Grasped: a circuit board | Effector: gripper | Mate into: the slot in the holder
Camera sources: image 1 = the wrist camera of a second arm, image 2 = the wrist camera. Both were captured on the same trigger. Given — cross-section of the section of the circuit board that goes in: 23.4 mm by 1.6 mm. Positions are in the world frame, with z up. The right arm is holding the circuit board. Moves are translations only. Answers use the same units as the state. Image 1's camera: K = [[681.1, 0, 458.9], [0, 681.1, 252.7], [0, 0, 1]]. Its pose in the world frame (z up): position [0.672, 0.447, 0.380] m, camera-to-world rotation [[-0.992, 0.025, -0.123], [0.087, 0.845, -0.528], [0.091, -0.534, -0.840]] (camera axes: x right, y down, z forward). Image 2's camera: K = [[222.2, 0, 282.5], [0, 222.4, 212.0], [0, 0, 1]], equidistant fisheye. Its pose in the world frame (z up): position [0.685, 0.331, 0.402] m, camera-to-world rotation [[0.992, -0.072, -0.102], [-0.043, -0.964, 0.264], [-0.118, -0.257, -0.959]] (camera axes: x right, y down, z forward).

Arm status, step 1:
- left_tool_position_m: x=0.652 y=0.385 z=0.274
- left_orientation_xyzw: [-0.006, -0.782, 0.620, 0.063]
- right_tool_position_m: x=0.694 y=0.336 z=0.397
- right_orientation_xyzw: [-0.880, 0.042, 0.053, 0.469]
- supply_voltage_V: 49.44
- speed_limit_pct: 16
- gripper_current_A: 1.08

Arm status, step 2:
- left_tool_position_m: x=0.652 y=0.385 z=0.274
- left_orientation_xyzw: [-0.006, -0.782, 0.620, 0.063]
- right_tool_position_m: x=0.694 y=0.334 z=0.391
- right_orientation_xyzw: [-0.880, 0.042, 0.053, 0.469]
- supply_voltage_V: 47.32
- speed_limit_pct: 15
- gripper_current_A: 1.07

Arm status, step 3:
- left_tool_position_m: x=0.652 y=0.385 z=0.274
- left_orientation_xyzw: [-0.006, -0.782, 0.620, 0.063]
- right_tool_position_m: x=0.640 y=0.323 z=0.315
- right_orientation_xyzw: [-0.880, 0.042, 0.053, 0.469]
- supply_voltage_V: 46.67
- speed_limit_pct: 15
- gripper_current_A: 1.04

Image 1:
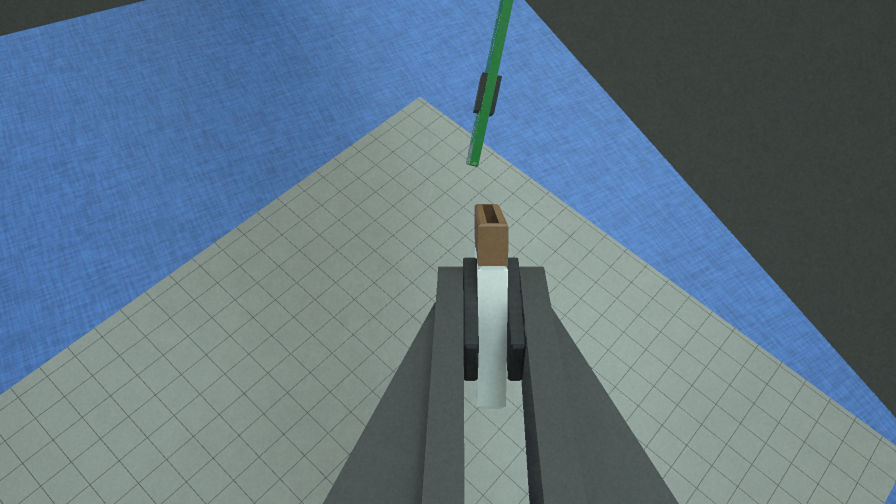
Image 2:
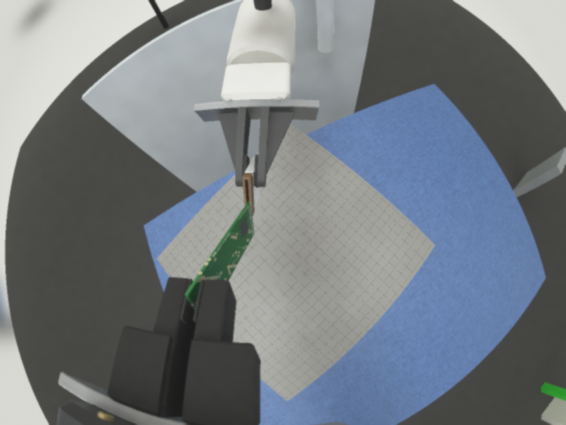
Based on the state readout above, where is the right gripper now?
x=0.640 y=0.323 z=0.315
